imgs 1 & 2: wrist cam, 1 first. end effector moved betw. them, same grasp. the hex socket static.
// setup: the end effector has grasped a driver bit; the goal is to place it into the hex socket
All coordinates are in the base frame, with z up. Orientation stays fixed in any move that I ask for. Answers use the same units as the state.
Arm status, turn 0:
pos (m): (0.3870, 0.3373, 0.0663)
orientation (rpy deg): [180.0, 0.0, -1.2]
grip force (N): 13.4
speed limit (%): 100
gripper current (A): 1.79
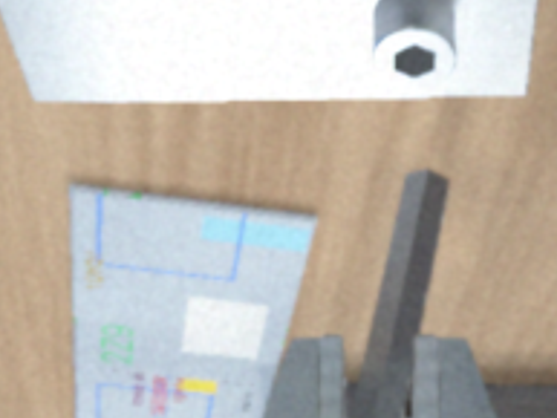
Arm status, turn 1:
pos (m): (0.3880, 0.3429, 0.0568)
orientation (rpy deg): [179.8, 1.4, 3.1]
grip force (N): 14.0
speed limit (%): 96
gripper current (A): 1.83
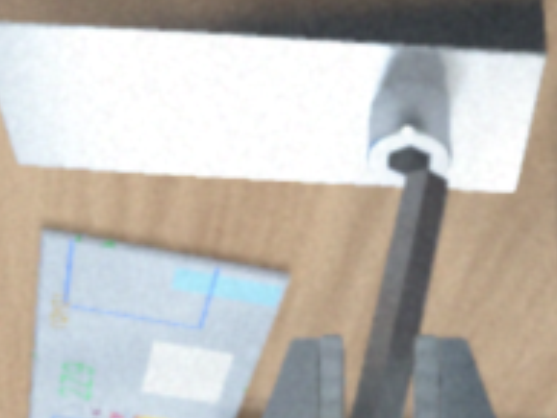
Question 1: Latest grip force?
14.0 N
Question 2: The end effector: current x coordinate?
0.3880 m
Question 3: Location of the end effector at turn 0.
(0.3870, 0.3373, 0.0663)
